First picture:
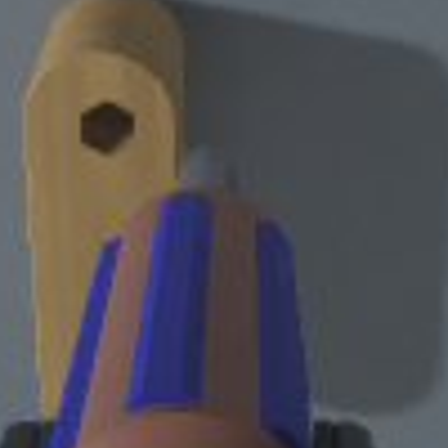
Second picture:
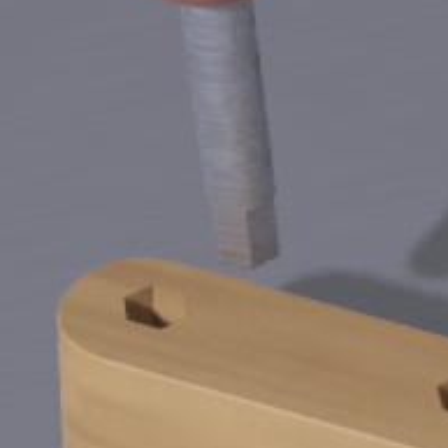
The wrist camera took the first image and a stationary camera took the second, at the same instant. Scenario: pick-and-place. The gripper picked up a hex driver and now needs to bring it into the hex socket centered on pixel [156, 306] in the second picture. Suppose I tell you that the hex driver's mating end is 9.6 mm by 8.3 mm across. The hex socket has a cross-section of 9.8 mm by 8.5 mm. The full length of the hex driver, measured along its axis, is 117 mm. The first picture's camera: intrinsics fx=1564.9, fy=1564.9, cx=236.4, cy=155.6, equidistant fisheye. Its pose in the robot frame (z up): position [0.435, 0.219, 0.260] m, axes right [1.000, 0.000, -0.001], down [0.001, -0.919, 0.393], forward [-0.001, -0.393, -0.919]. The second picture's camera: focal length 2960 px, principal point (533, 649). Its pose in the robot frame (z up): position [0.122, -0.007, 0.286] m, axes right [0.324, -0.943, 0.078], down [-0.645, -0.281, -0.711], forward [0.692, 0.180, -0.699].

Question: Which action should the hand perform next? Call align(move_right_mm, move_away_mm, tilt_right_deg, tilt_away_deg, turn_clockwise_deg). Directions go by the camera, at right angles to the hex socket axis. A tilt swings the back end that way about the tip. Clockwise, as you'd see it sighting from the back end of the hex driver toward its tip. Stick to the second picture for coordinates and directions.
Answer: align(-12.6, -11.5, 7, -3, 0)
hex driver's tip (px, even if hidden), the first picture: (207, 171)
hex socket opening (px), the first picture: (107, 128)
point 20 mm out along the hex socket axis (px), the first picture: (97, 181)
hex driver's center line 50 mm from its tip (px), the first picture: (199, 282)
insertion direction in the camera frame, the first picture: [0.00, -0.39, 0.92]
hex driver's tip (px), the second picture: (248, 252)
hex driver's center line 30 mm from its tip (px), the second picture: (224, 64)
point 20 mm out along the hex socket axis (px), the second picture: (155, 186)
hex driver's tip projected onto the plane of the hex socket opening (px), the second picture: (248, 256)
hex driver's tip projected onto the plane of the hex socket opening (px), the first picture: (207, 169)
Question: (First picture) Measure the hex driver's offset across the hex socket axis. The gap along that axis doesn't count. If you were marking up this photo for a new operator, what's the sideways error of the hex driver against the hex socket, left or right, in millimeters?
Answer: Right, 16.4 mm
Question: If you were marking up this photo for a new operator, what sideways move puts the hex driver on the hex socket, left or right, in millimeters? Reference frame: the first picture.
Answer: Left, 16.4 mm
